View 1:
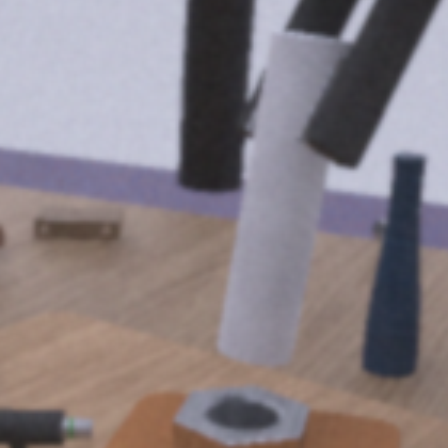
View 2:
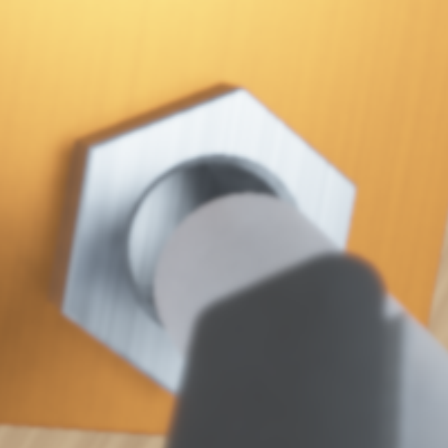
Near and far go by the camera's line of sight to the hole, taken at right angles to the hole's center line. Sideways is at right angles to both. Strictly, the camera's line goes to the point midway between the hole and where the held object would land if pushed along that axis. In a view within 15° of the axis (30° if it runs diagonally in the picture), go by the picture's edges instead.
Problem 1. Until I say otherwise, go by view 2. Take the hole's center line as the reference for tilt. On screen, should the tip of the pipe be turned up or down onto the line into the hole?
down
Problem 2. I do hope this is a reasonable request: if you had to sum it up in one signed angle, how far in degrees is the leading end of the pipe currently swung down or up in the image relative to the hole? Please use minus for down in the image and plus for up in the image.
+8°
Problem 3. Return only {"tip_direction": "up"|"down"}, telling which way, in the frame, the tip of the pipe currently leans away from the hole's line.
{"tip_direction": "up"}
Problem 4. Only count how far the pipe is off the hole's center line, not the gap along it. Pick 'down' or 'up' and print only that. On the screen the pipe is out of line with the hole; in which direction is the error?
down
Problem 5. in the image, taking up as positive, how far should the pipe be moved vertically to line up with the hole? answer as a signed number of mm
+2 mm
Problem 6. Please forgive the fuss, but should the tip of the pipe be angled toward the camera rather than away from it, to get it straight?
Yes
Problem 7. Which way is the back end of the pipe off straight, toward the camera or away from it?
Toward the camera, by 4°.
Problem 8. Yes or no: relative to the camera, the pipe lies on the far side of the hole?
No
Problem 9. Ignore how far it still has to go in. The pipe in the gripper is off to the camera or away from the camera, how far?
To the camera, 1 mm.
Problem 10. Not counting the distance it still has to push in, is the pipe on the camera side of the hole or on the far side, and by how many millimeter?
On the camera side, 1 mm.
